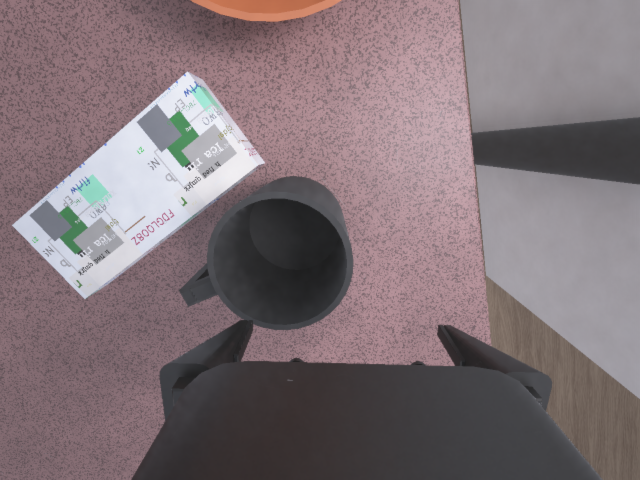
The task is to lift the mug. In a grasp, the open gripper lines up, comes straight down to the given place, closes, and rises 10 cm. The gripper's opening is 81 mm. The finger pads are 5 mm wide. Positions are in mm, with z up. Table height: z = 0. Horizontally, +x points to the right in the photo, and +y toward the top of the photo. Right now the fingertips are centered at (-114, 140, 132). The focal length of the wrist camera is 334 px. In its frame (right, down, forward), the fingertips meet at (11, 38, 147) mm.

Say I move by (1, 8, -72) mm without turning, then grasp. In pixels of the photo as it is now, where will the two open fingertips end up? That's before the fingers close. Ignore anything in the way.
(277, 256) and (403, 259)

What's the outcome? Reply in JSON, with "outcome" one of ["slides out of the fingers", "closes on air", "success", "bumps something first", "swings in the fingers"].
{"outcome": "success"}

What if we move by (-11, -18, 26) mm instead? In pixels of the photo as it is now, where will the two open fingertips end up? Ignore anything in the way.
(212, 401) and (426, 407)

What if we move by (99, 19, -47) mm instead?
(445, 252) and (592, 255)

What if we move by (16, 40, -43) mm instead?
(295, 217) and (447, 220)
